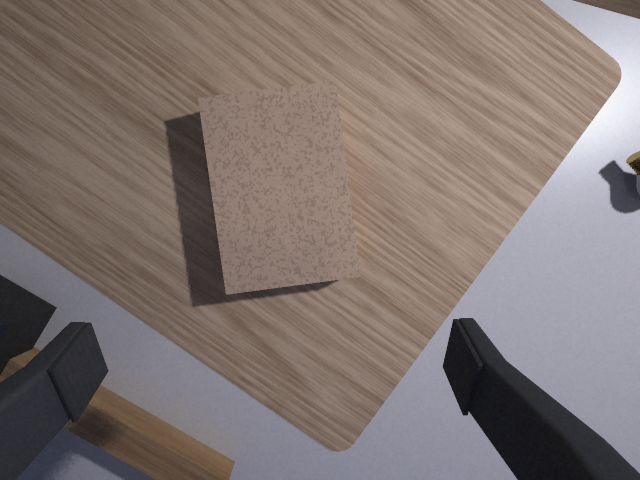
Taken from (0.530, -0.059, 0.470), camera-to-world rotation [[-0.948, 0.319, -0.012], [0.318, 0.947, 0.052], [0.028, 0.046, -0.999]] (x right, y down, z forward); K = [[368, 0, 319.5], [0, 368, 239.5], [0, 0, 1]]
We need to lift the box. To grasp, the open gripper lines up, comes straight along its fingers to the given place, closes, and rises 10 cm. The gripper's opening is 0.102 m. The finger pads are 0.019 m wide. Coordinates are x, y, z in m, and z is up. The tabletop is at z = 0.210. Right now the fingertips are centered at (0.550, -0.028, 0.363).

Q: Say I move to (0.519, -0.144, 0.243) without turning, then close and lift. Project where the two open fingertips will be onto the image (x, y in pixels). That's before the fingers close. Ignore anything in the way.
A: (195, 83) and (365, 84)

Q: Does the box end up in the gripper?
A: No

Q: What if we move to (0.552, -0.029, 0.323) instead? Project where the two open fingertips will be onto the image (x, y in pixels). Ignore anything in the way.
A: (152, 313) and (406, 310)

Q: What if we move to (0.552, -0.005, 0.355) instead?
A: (133, 408) and (453, 402)

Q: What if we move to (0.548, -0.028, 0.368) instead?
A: (97, 351) and (462, 347)
